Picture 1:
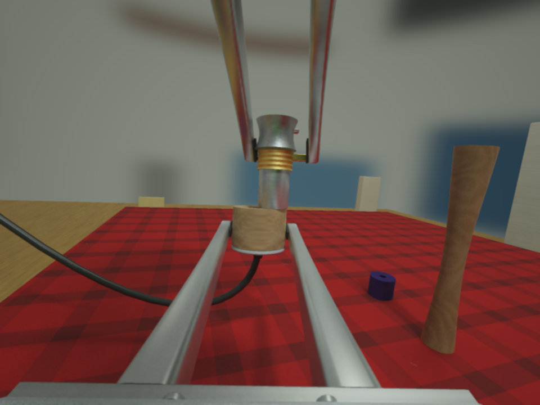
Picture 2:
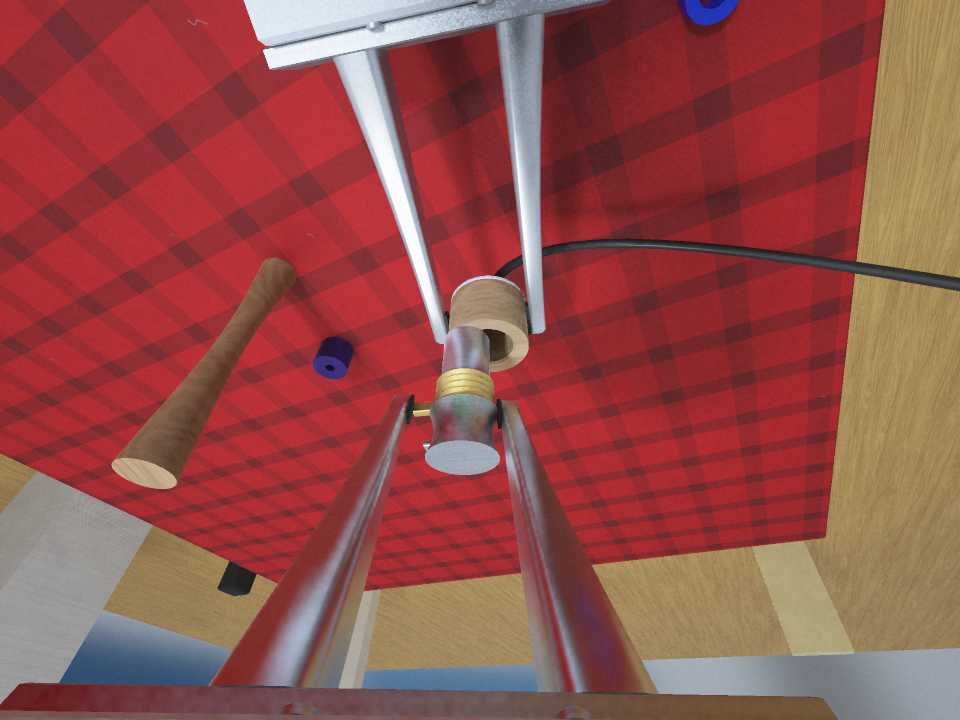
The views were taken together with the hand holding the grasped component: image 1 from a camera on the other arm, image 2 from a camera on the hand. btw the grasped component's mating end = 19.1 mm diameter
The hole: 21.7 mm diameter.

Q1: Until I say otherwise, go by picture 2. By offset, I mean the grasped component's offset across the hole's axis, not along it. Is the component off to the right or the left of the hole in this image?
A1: The left
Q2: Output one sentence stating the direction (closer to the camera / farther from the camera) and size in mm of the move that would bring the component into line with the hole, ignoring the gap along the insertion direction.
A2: Move it 4.3 mm farther from the camera.
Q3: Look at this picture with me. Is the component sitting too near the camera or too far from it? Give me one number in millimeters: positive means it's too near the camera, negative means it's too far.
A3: +4.3 mm
